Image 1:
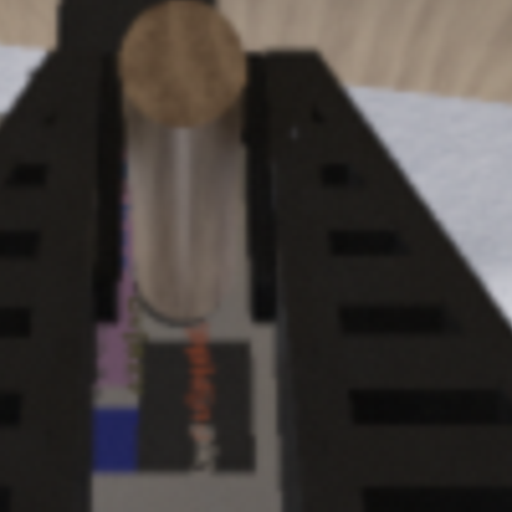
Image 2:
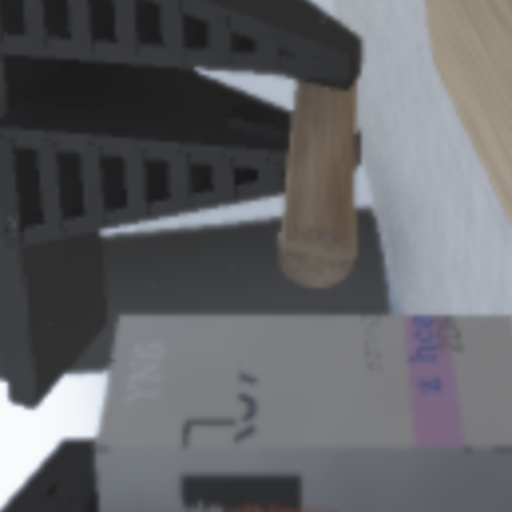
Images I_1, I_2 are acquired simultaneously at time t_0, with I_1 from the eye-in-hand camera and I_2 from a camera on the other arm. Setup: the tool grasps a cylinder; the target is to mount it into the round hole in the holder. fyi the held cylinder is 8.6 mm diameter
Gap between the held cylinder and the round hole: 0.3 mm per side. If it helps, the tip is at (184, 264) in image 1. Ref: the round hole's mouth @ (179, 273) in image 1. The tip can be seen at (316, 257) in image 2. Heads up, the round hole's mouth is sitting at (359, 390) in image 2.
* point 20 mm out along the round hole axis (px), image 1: (184, 209)
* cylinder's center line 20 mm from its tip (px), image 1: (184, 180)
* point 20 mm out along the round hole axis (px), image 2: (353, 254)
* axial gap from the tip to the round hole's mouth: 19.7 mm
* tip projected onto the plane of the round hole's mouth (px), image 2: (316, 390)
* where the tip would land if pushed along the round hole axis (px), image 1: (179, 323)

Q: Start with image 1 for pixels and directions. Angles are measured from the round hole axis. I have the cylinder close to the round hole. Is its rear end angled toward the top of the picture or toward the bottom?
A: Top

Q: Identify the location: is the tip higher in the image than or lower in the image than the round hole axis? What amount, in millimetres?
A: lower, 4.2 mm

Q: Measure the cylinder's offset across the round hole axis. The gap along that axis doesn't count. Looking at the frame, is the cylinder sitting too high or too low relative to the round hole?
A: Too low

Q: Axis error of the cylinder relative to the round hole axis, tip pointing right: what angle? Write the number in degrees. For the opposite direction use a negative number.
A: 2

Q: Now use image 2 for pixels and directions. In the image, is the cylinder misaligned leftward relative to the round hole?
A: Yes

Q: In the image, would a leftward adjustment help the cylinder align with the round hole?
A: No
